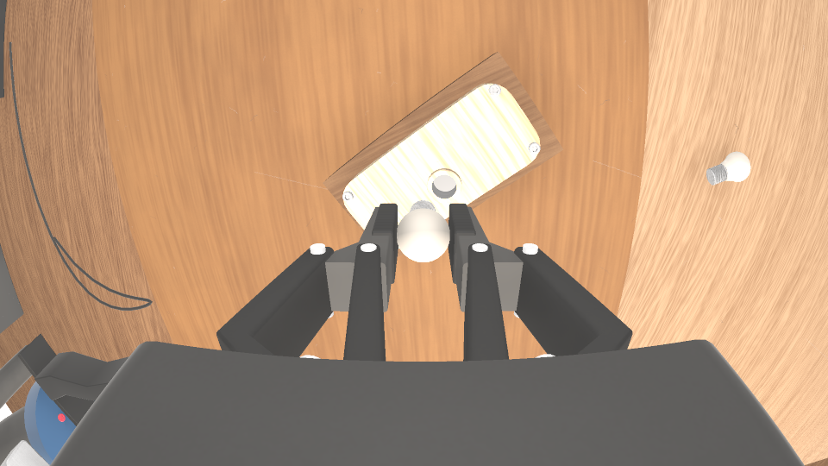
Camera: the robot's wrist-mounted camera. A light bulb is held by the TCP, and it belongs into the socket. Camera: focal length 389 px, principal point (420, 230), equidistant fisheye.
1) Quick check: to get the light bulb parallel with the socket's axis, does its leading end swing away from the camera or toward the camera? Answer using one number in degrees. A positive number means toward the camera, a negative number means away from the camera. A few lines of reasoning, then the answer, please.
If it were straight, the light bulb would be seen about 22° from end-on
It's seen about 21° from end-on
Its tail end leans 22 - 21 = 1° toward the camera, so its leading end points away from the camera
Answer: 1

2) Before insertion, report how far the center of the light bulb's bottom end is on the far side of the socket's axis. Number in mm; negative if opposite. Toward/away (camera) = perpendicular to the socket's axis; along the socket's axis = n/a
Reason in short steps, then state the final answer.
Leading end at (422, 212), socket at (444, 186)
Gap along the axis ≈ 25.4 mm
Pushed straight in, it lands at (427, 194)
Its miss has a component of 10.4 px away from the camera
Scale that way ≈ 1.89 px/mm
Offset = 10.4 / 1.89 = 5.5 mm
Answer: 5.5

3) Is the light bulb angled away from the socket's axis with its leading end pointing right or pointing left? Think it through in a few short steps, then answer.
Leading end at (422, 212)
30 mm back along its center line: (423, 240)
If it were straight, that would be at (415, 240)
The difference has a component of 7.5 px right
At about 2.68 px/mm, that's 7.5 / 2.68 = 2.8 mm
Its tail end leans asin(2.8 / 30) = 5° that way, so its leading end points left
Answer: left

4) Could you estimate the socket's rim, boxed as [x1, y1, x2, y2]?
[431, 174, 456, 198]

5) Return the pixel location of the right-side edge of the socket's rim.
(456, 189)

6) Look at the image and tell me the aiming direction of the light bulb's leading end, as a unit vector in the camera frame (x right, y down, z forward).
[0.00, -0.40, 0.92]

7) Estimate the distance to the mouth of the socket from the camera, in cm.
19.5 cm
